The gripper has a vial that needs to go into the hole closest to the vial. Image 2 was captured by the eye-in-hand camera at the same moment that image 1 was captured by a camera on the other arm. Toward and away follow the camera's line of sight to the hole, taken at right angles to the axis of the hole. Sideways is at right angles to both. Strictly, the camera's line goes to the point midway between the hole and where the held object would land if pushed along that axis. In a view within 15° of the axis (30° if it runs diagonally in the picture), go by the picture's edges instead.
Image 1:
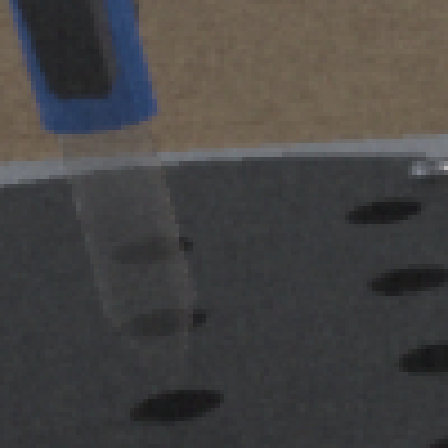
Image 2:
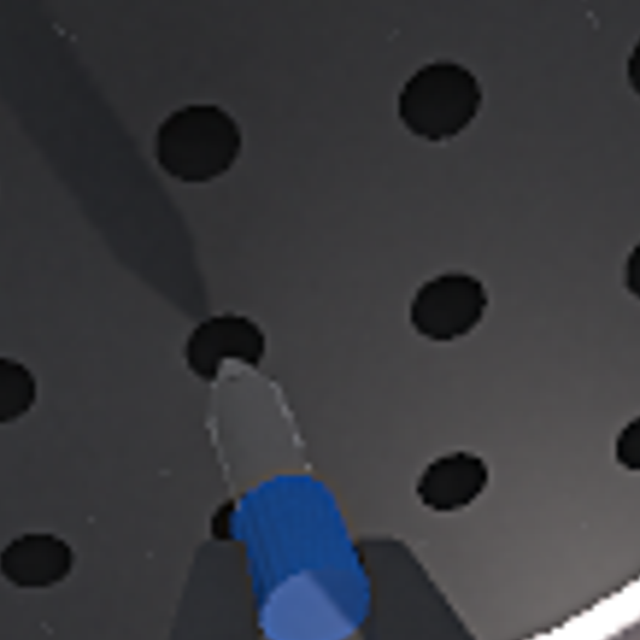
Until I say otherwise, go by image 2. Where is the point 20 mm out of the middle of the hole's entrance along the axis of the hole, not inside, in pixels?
[257, 457]
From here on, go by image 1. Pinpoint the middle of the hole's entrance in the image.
[176, 405]
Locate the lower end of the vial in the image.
[168, 376]
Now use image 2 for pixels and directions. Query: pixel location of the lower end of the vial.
[229, 365]
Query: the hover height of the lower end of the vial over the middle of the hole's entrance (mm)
3.2
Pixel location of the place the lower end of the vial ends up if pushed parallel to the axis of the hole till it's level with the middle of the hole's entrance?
[225, 349]
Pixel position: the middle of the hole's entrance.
[225, 349]
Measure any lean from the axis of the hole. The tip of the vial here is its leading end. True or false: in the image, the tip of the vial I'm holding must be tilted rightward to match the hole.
True
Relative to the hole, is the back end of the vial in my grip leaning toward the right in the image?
Yes
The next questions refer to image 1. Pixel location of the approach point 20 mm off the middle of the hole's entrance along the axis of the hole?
[125, 218]
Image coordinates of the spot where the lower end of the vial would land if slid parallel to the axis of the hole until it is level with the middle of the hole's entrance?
[176, 405]
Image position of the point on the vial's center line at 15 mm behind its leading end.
[131, 233]
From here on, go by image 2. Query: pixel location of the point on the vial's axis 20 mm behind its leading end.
[269, 475]
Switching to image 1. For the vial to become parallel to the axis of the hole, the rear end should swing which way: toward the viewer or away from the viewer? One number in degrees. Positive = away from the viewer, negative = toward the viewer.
-2
